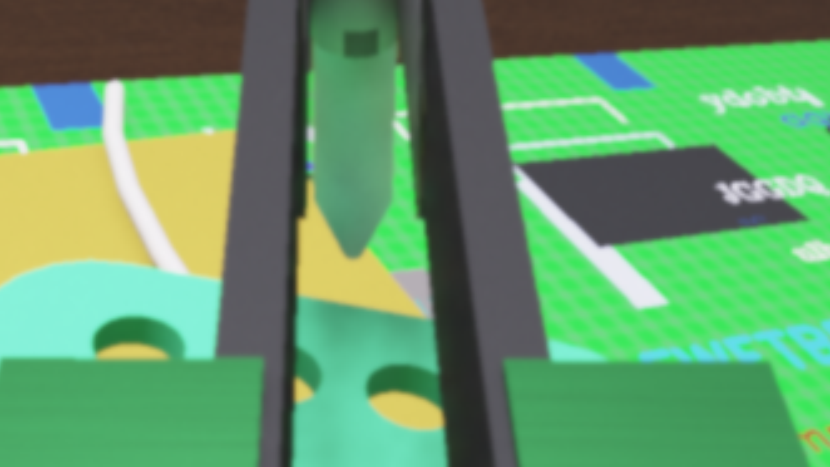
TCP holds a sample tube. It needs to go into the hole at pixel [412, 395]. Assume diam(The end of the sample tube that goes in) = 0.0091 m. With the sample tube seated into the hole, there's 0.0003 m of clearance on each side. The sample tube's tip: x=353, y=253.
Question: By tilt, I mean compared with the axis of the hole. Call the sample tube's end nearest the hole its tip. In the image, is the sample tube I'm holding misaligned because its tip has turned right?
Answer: Yes

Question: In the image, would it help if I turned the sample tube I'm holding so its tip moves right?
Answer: No
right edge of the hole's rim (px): x=459, y=407
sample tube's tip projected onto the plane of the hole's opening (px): x=349, y=270
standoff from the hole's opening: 2.3 mm

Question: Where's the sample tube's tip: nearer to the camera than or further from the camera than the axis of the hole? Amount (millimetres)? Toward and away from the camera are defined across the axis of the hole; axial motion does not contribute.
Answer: further, 18.9 mm

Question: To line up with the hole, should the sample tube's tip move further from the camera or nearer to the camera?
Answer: nearer

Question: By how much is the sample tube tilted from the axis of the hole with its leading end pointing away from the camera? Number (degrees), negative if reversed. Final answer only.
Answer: 9
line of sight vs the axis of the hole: 53°
